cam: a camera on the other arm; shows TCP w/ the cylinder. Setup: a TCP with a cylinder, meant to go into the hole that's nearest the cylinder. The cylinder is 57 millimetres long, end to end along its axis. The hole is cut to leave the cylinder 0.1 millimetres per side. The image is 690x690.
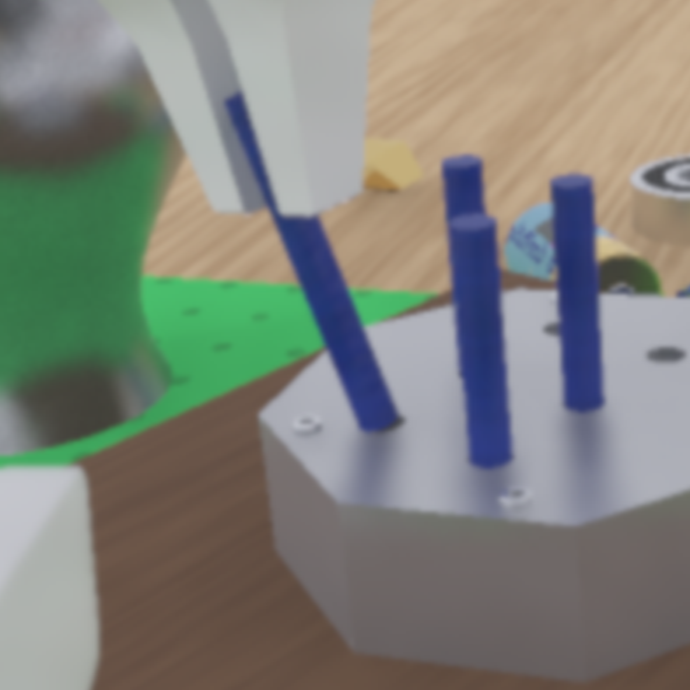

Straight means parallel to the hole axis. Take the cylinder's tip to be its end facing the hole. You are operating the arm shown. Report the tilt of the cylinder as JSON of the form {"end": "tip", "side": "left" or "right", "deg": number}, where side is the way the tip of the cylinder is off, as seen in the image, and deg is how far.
{"end": "tip", "side": "right", "deg": 15}
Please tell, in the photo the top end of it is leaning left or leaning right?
left
